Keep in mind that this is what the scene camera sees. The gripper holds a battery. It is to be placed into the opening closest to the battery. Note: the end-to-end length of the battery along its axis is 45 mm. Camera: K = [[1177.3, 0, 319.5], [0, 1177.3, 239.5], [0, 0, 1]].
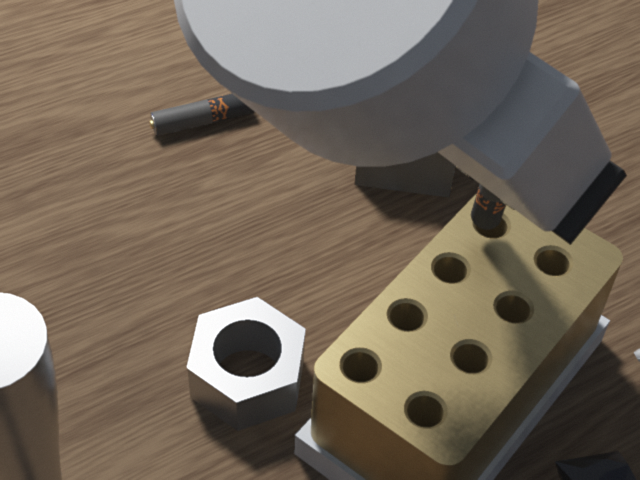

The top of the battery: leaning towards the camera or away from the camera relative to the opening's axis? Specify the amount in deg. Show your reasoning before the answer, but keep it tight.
Tip at (485, 216)
10 mm back along its center line: (490, 202)
If it were straight, that would be at (490, 197)
The difference has a component of 4.1 px towards the camera
At about 2.24 px/mm, that's 4.1 / 2.24 = 1.8 mm
Its top leans asin(1.8 / 10) = 10° that way, so its tip points away from the camera
Answer: 10° towards
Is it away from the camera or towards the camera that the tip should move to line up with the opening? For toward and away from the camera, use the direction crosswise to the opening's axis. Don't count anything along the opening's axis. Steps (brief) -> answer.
Tip at (485, 216), opening at (491, 223)
Gap along the axis ≈ 8.9 mm
Pushed straight in, it lands at (482, 232)
Its miss has a component of 10.9 px towards the camera
Scale that way ≈ 2.19 px/mm
Offset = 10.9 / 2.19 = 5.0 mm
Answer: away
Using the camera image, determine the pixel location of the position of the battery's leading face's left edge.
(471, 212)
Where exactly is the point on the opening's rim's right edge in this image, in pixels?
(507, 227)
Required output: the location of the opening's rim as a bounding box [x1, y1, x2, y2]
[475, 211, 507, 236]
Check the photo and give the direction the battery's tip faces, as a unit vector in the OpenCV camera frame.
[-0.04, 0.46, 0.89]
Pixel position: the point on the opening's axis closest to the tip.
(495, 207)
